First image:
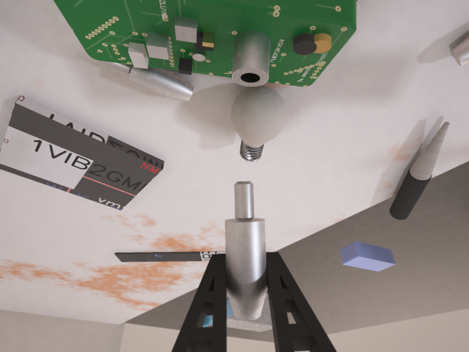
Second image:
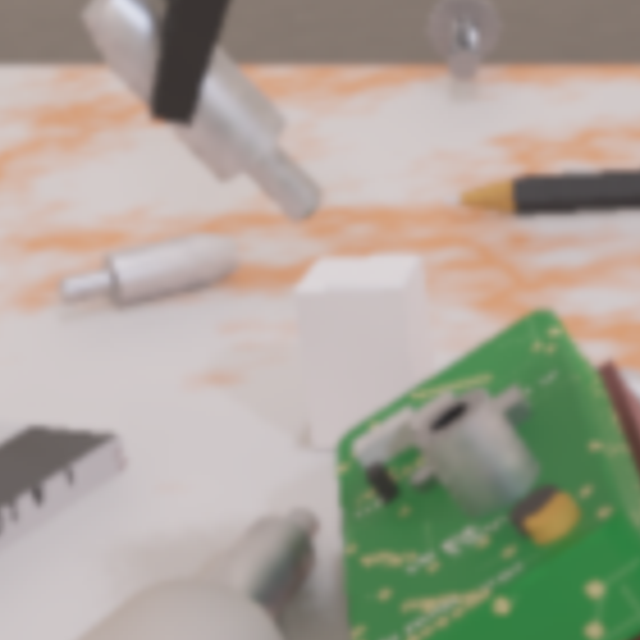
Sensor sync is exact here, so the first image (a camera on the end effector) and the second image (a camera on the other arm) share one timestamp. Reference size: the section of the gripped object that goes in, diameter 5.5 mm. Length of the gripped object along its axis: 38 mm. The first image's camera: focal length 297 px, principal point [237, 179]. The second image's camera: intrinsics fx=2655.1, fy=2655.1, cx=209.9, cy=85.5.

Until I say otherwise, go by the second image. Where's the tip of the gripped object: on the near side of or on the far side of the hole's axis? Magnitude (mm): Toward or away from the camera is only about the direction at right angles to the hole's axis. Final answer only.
0 mm
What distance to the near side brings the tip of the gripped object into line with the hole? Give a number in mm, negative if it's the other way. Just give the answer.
0
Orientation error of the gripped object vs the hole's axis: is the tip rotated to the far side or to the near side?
far side
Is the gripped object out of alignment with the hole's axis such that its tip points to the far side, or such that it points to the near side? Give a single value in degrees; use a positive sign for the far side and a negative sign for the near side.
5.4
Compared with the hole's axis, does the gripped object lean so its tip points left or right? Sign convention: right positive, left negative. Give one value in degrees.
8.2
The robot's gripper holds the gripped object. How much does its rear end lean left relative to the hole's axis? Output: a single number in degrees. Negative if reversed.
8.2
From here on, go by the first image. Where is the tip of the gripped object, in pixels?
[243, 181]
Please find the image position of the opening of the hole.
[250, 77]
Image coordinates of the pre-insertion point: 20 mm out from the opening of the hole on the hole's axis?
[246, 140]
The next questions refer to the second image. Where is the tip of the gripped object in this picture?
[311, 209]
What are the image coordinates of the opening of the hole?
[449, 417]
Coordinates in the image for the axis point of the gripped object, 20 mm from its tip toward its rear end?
[203, 98]
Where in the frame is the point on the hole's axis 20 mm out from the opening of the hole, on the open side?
[360, 292]
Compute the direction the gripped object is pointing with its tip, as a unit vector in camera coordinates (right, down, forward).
[0.67, 0.69, 0.26]
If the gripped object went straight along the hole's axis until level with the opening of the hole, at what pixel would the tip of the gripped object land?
[456, 412]
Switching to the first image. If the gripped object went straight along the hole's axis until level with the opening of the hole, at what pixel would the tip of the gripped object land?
[250, 76]
